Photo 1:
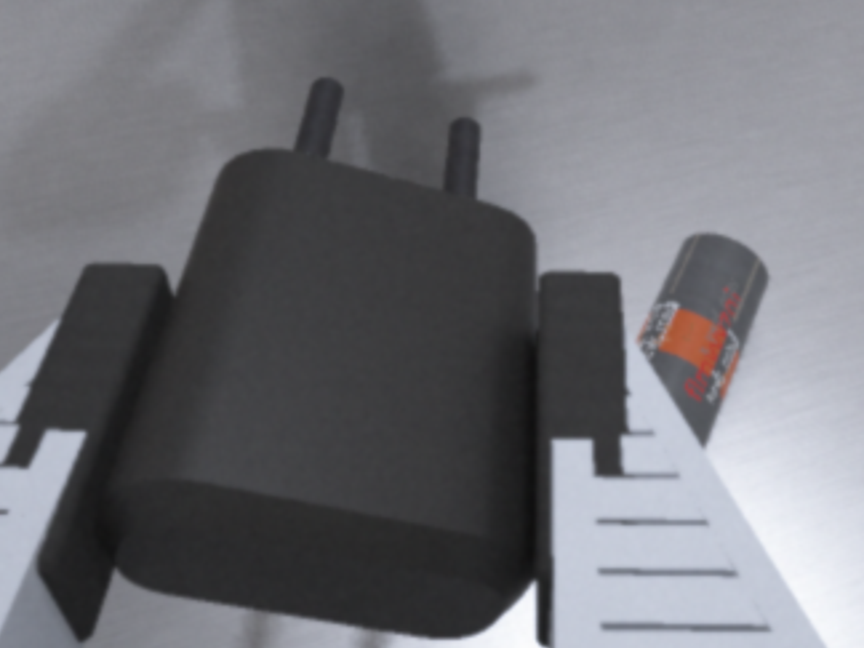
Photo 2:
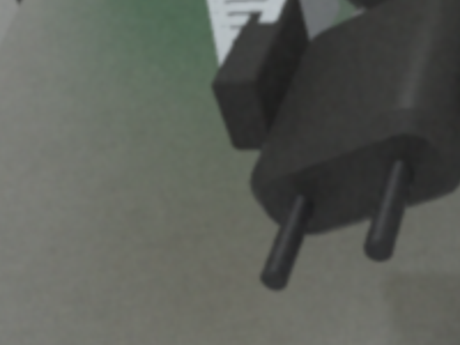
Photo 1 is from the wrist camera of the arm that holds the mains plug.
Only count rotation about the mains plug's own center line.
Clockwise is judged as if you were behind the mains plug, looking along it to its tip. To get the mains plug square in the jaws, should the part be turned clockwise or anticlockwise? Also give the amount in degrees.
anticlockwise, 20.1°
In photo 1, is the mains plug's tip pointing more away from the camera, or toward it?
away
